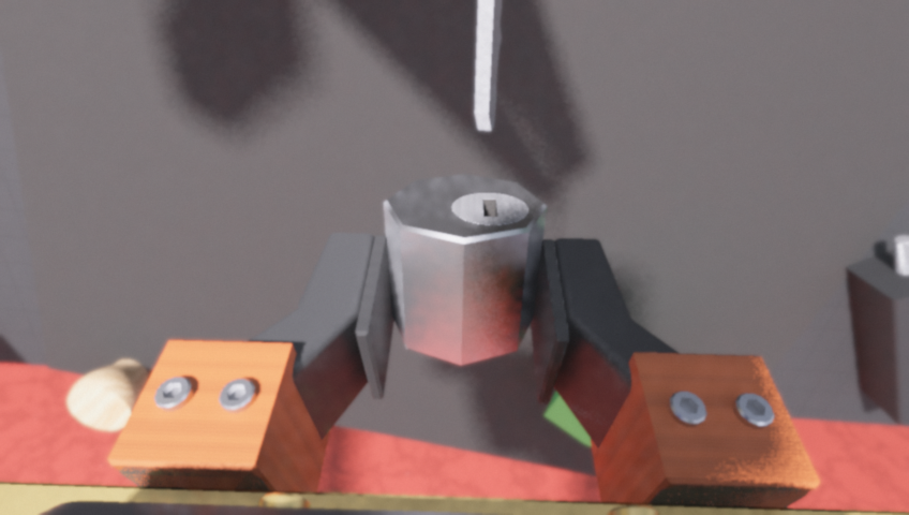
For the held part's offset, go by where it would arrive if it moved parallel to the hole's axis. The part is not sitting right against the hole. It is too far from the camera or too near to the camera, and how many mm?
Too far from the camera, by 1.2 mm.
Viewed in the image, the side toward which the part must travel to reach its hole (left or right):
Right
